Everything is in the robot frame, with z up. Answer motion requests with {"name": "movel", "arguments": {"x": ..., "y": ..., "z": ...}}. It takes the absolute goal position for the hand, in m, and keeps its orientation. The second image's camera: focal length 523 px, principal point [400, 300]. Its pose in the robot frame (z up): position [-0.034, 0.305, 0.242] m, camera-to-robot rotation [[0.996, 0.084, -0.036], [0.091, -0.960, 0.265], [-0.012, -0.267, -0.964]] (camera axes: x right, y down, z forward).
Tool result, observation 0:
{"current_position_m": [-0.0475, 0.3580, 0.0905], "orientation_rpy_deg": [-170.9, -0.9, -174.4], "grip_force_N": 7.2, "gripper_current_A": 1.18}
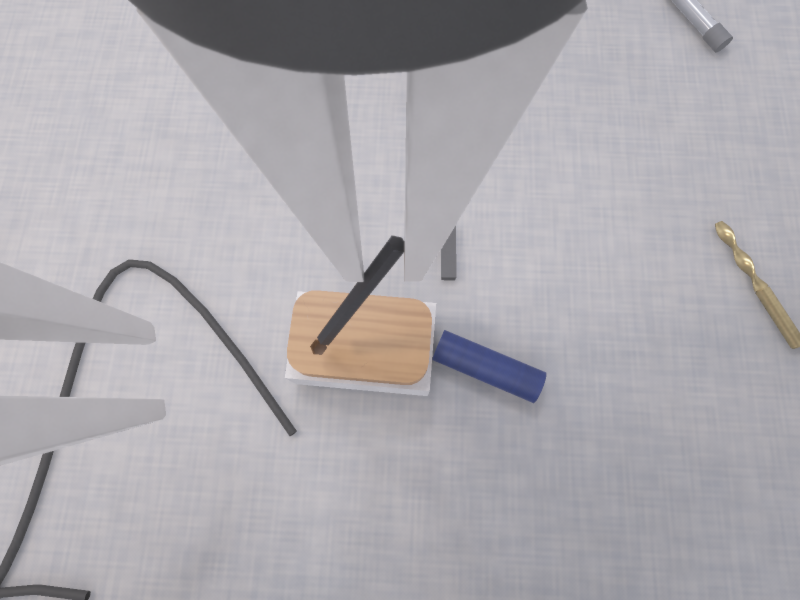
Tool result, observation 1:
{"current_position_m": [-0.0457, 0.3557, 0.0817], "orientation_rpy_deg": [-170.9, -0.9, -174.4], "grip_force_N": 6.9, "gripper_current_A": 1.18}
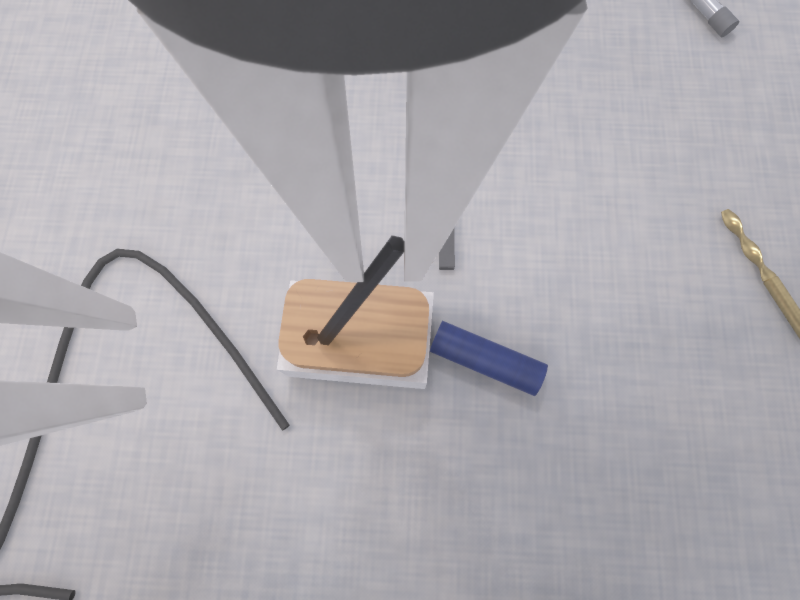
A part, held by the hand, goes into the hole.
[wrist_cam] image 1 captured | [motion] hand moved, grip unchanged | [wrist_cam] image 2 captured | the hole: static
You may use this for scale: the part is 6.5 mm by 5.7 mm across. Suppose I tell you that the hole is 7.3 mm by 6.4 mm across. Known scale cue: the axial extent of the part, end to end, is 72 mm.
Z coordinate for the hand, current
0.0817
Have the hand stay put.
{"name": "movel", "arguments": {"x": -0.0457, "y": 0.3557, "z": 0.0817}}
